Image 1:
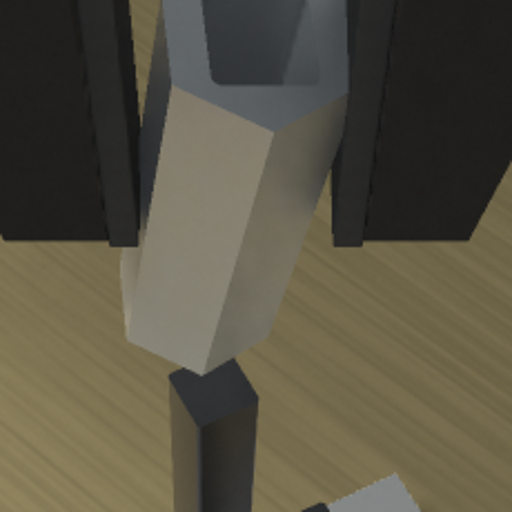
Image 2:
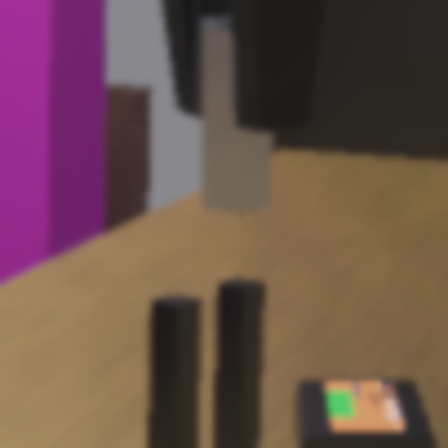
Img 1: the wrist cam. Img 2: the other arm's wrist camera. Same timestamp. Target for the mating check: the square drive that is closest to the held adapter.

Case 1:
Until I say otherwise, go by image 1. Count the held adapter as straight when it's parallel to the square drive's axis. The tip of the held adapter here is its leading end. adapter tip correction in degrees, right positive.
8

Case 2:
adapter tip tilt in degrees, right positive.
-8

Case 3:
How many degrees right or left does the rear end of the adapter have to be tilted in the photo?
8° left.

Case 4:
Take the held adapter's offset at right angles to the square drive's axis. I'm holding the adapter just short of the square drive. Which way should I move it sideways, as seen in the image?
Right.

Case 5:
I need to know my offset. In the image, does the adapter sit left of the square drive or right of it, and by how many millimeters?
Left of it, 2 mm

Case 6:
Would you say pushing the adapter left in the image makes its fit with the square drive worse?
Yes

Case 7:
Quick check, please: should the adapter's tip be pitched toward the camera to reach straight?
Yes

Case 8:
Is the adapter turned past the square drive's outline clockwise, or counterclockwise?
clockwise

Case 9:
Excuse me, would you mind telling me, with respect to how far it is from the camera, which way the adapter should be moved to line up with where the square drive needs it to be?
Farther from the camera
